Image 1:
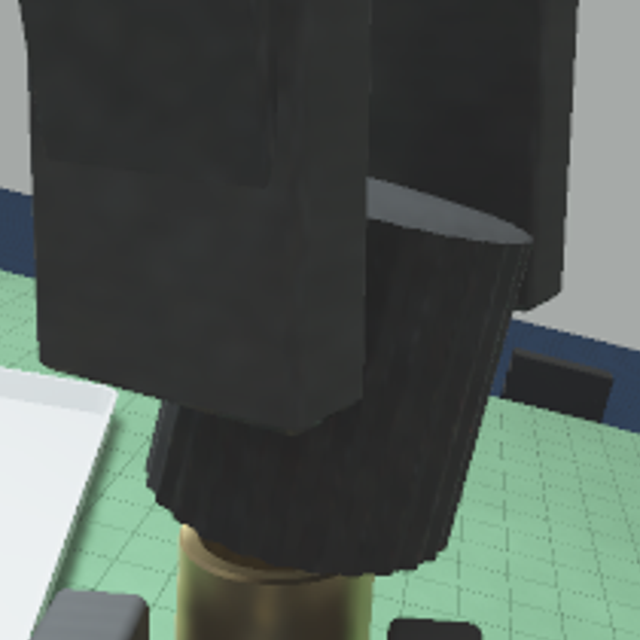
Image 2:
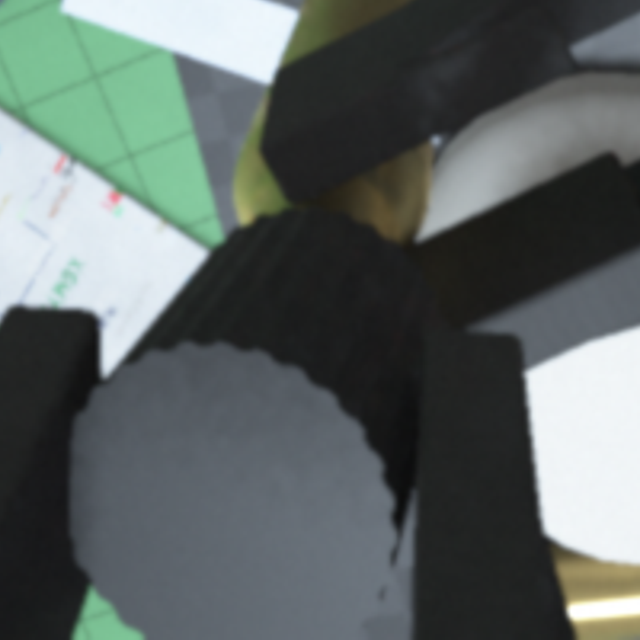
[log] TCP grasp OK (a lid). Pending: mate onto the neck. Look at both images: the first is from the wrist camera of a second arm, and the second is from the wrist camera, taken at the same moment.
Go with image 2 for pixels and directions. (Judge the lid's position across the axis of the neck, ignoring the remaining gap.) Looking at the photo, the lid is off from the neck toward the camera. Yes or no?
Yes
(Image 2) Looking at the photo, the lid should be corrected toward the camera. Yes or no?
No
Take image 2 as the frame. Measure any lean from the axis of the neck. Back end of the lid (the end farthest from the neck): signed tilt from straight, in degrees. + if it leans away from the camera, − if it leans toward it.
-6°
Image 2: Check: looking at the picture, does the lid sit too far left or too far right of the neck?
Too far right
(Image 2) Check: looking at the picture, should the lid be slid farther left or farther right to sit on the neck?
Farther left
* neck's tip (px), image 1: (279, 529)
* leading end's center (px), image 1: (300, 495)
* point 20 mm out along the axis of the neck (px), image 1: (296, 231)
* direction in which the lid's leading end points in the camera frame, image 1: [-0.26, 0.96, 0.12]
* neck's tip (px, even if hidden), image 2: (298, 333)
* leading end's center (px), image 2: (314, 336)
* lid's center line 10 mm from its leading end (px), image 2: (273, 415)
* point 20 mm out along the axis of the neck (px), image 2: (247, 551)
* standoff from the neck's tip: 4 mm
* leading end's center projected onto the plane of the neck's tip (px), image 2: (321, 303)
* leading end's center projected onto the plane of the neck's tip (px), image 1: (297, 552)
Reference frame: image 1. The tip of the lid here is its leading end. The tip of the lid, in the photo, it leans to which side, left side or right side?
left
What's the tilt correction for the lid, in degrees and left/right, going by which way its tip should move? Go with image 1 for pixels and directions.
11° right
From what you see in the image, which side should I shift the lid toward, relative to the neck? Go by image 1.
The left
